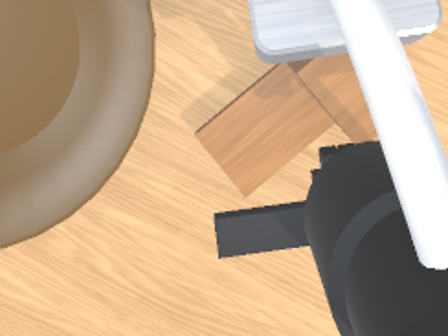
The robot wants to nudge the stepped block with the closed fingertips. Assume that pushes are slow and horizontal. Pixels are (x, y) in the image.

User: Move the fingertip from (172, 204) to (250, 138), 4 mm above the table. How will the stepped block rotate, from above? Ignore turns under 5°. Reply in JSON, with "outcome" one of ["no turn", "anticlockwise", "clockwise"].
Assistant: {"outcome": "no turn"}
